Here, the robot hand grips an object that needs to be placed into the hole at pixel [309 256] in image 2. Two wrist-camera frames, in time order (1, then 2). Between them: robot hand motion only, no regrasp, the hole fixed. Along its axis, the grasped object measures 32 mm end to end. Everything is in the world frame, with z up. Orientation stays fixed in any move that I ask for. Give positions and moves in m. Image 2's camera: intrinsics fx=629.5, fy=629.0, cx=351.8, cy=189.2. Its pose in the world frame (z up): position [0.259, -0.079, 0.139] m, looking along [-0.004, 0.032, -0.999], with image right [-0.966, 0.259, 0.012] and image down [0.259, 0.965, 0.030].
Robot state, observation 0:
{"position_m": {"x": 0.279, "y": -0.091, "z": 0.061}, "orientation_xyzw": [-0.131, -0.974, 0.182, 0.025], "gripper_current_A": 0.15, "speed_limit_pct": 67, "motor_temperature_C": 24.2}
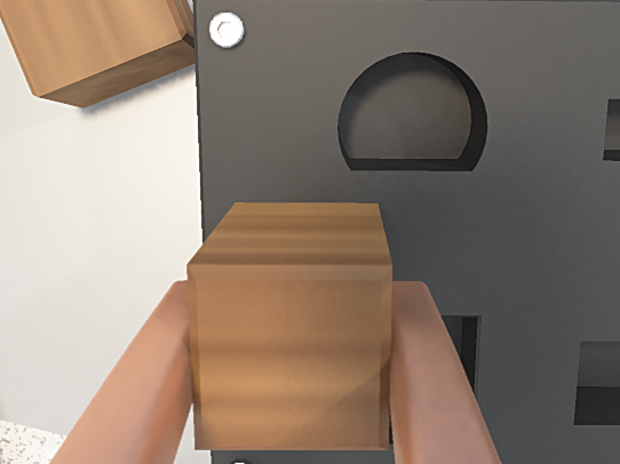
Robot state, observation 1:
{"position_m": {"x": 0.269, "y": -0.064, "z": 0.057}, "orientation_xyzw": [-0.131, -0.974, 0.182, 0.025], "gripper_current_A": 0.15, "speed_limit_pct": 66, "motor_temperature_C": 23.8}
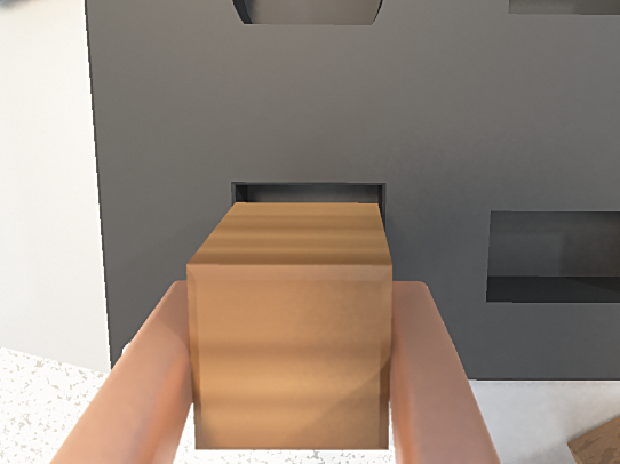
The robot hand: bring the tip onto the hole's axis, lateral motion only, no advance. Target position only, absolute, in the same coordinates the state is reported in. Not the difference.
{"x": 0.269, "y": -0.063, "z": 0.057}
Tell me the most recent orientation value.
[-0.131, -0.974, 0.182, 0.025]
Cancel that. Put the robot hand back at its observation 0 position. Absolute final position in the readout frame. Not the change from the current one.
{"x": 0.279, "y": -0.091, "z": 0.061}
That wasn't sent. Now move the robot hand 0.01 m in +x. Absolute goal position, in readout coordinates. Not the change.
{"x": 0.279, "y": -0.064, "z": 0.057}
